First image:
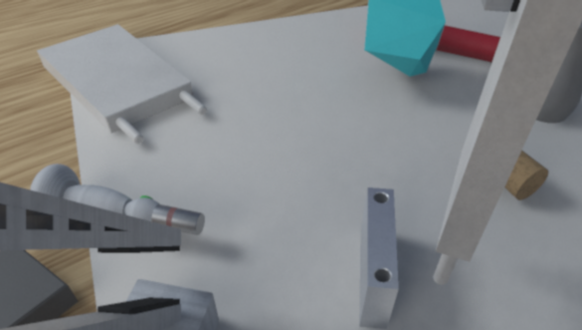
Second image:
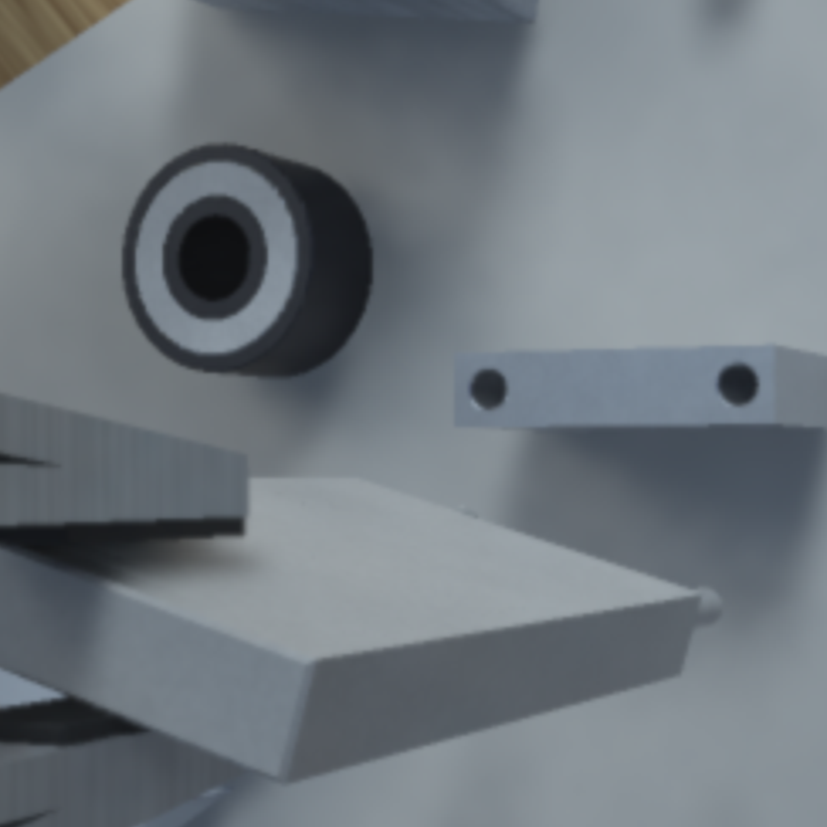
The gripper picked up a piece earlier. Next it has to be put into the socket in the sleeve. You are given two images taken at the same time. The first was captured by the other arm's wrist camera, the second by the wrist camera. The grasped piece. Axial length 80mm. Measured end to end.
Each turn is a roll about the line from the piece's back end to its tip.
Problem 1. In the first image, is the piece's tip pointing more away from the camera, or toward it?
away
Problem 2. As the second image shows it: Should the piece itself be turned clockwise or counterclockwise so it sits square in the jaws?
counterclockwise
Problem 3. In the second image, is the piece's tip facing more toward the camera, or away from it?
away
